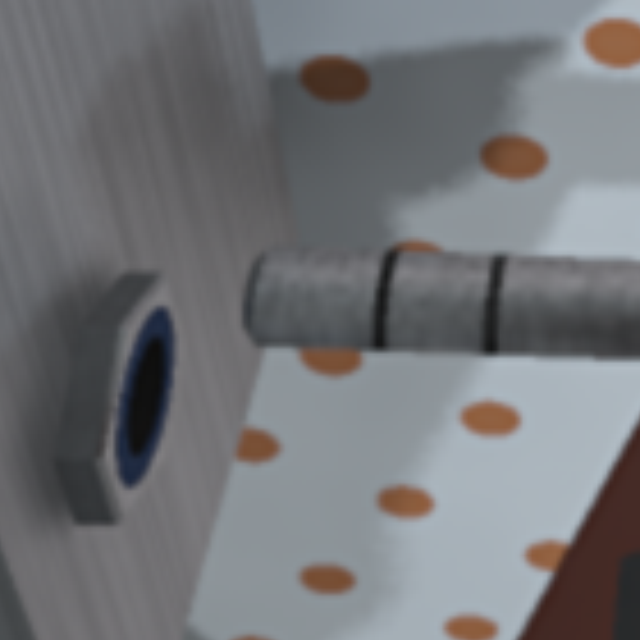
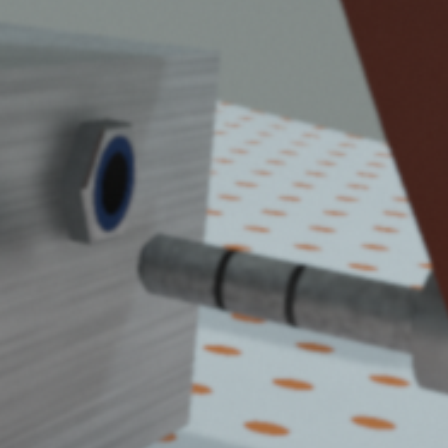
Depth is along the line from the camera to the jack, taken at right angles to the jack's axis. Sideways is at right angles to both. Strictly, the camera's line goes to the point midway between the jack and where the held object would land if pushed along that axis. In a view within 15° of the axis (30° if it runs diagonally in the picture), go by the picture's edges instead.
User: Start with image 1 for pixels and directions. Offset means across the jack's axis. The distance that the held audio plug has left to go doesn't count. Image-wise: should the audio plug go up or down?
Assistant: Down
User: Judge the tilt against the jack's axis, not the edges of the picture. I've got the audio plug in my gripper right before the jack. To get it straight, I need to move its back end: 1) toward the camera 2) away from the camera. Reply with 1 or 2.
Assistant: 1
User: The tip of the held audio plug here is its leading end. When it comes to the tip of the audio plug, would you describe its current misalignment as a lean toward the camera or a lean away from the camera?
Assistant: Toward
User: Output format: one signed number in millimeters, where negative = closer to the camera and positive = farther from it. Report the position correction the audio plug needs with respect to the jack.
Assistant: -4
